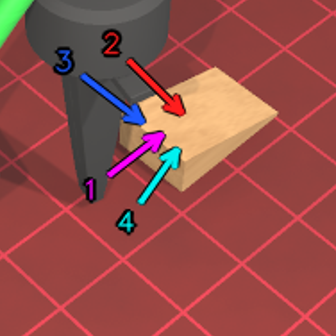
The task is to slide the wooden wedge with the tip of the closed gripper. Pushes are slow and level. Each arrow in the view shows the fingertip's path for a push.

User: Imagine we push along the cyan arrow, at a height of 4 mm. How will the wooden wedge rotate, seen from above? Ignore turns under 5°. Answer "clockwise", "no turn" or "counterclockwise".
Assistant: no turn

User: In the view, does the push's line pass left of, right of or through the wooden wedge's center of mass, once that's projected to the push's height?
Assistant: Through it

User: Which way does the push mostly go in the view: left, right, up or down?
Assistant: up
